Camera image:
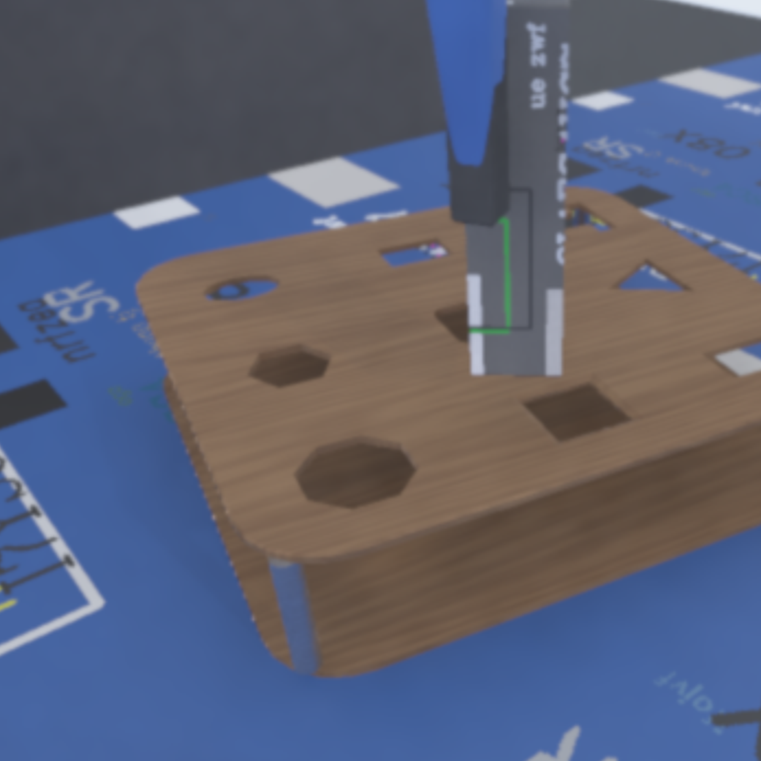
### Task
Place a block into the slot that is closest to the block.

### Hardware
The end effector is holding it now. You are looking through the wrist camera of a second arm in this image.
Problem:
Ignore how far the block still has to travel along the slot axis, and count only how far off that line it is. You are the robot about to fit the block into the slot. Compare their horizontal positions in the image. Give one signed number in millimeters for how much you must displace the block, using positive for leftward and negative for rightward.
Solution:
-10.4 mm
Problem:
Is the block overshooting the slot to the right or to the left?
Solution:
left
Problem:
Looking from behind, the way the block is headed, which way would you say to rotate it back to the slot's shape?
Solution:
Counterclockwise.
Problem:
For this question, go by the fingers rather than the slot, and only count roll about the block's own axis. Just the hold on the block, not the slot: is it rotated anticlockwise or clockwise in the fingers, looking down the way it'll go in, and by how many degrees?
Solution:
Anticlockwise, 16°
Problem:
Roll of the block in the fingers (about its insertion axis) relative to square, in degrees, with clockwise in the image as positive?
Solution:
-16°
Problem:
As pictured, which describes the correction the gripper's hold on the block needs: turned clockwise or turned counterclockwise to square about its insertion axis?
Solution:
It needs to be turned clockwise.
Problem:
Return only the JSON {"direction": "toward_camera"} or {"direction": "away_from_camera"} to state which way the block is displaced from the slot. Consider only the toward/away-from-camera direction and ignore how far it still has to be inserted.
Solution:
{"direction": "toward_camera"}
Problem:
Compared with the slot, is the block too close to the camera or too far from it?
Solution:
Too close
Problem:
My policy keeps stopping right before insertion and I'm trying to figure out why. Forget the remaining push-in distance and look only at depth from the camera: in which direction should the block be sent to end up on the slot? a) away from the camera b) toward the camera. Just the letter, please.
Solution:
a
